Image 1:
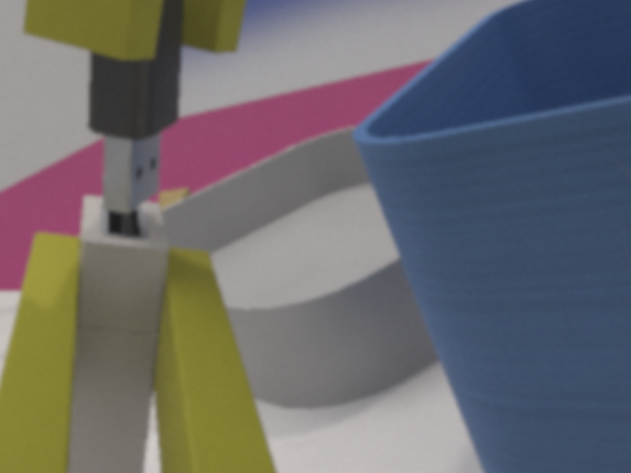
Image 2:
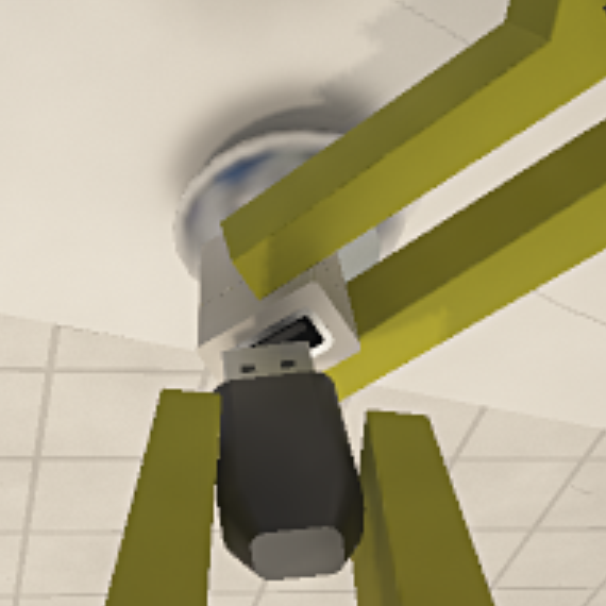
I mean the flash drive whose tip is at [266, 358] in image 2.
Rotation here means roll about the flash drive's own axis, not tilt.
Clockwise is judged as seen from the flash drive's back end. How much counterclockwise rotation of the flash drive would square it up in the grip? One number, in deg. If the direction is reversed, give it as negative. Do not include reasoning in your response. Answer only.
-11.4
